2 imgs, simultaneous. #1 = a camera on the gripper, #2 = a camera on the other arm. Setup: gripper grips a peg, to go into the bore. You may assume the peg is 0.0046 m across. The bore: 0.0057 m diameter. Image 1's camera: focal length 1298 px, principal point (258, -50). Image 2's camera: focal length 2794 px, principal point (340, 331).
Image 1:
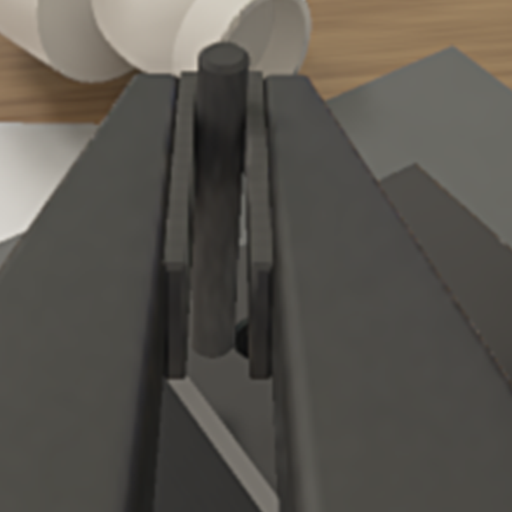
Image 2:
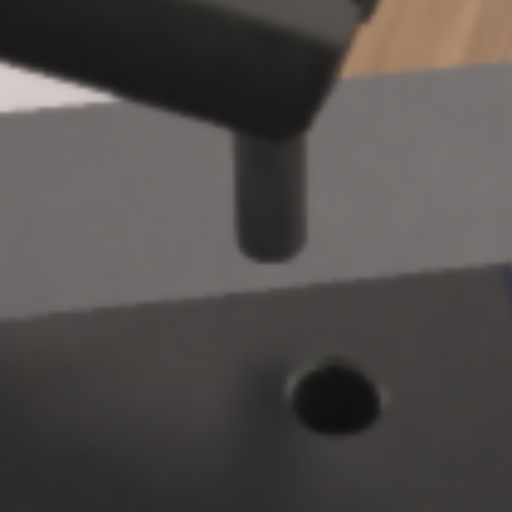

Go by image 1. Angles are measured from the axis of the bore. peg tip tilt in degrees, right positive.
-4
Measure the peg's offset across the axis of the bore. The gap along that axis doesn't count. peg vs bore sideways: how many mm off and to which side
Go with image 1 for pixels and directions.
5.2 mm, left
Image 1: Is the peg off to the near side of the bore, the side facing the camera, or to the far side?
near
